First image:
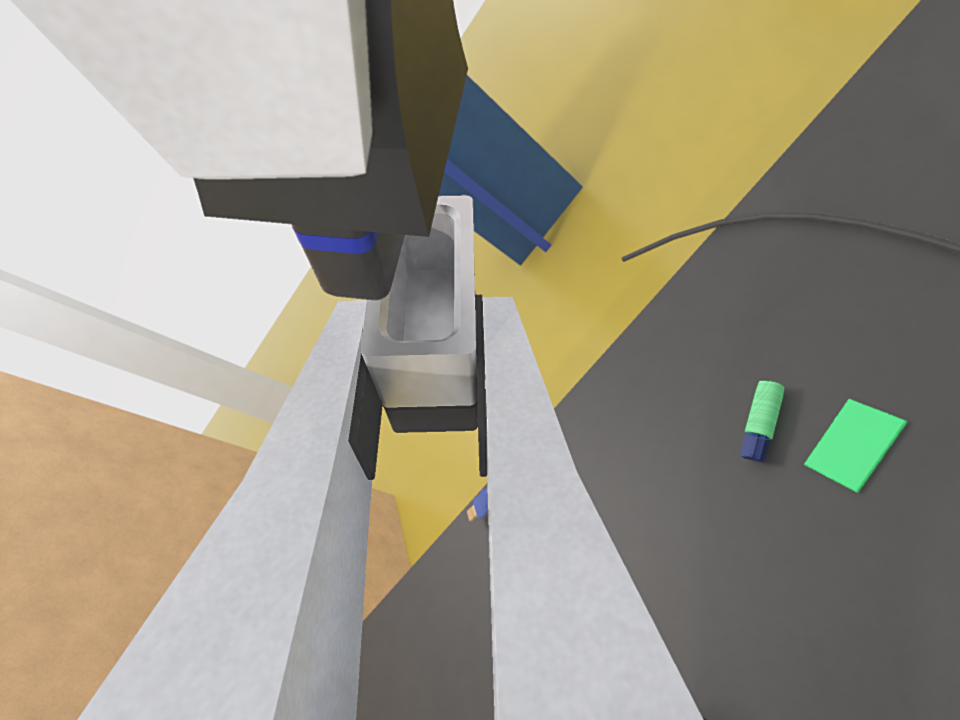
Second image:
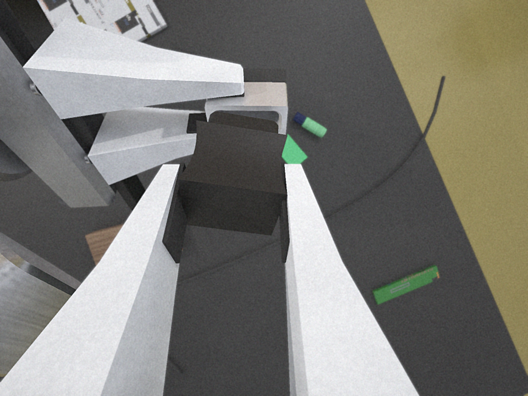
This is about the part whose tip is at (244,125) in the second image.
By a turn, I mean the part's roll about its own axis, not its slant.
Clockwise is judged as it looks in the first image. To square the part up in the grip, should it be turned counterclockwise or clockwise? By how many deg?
8.4 degrees counterclockwise
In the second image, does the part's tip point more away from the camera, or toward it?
Away
